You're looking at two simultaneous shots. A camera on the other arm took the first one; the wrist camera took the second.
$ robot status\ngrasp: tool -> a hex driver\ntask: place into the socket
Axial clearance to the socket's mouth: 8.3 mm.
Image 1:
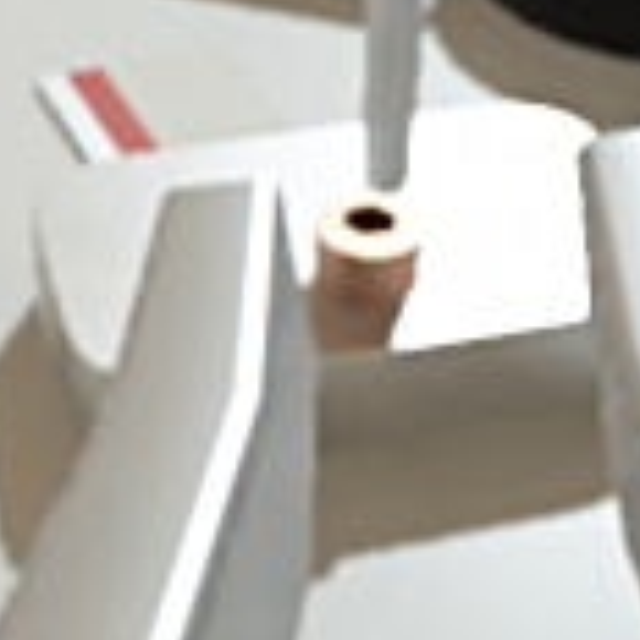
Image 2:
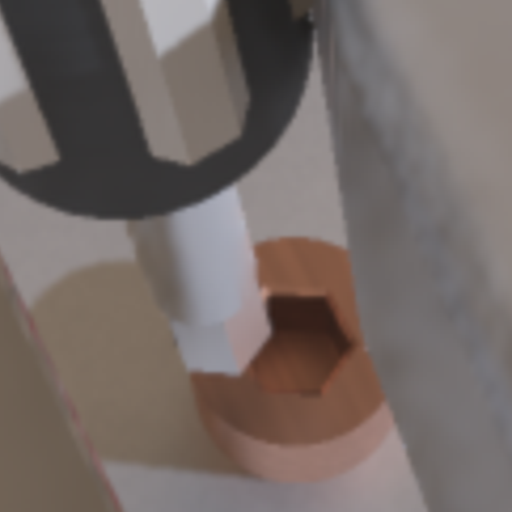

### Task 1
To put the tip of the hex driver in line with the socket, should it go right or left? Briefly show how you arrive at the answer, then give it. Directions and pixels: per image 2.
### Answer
Tip at (219, 330), socket at (294, 340)
Gap along the axis ≈ 8.3 mm
Pushed straight in, it lands at (226, 372)
Its miss has a component of 71.4 px left
Scale that way ≈ 16.54 px/mm
Offset = 71.4 / 16.54 = 4.3 mm
=> right
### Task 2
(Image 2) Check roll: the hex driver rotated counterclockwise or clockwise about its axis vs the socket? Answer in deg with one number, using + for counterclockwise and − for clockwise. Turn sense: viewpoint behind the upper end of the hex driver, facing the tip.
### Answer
-3
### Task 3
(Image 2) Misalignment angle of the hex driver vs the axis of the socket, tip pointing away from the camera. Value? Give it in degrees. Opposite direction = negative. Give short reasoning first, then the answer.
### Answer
Tip at (219, 330)
30 mm back along its center line: (157, 138)
If it were straight, that would be at (189, 142)
The difference has a component of 8.3 px away from the camera
At about 18.94 px/mm, that's 8.3 / 18.94 = 0.4 mm
Its upper end leans asin(0.4 / 30) = 1° that way, so its tip points towards the camera
=> -1
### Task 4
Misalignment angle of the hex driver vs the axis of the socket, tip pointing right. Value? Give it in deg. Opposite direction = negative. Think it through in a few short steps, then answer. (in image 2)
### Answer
Tip at (219, 330)
30 mm back along its center line: (157, 138)
If it were straight, that would be at (189, 142)
The difference has a component of 31.9 px left
At about 20.31 px/mm, that's 31.9 / 20.31 = 1.6 mm
Its upper end leans asin(1.6 / 30) = 3° that way, so its tip points right
=> 3
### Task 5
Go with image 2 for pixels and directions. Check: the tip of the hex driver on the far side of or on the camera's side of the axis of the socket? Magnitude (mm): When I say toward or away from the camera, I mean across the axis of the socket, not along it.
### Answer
camera's side, 1.5 mm
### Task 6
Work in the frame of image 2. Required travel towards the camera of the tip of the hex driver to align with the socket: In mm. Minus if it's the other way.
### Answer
-1.5
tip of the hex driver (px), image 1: (386, 184)
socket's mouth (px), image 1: (369, 219)
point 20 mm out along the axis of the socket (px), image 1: (379, 75)
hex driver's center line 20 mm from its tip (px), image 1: (394, 37)
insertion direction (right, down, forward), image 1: [-0.07, 0.78, 0.63]
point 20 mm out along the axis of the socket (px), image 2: (284, 228)
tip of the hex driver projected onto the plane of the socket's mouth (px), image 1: (382, 242)
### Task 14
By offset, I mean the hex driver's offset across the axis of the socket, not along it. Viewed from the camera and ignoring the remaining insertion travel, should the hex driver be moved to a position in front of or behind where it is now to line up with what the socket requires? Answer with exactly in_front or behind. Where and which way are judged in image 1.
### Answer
behind
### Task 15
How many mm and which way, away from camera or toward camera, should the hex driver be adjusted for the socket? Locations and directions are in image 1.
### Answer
4.3 mm away from the camera.
